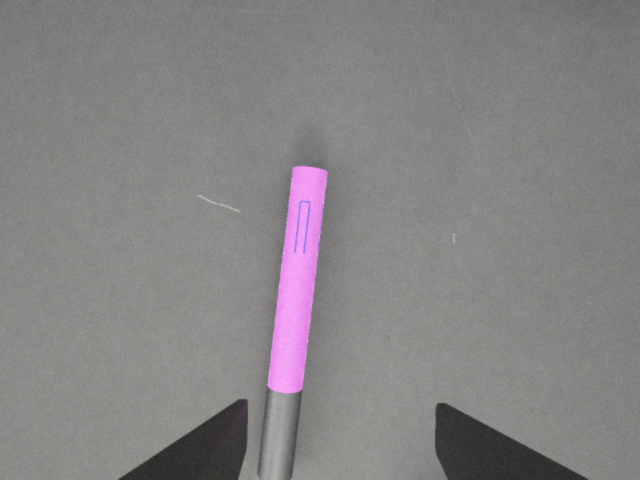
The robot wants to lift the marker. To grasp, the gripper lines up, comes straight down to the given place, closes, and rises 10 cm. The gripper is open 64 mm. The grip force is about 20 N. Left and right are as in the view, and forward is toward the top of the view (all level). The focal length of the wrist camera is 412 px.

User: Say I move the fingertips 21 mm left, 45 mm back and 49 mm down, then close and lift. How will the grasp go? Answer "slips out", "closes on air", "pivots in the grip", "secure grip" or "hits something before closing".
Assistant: secure grip

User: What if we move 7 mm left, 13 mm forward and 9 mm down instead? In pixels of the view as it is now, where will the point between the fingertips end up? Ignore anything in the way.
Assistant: (322, 379)
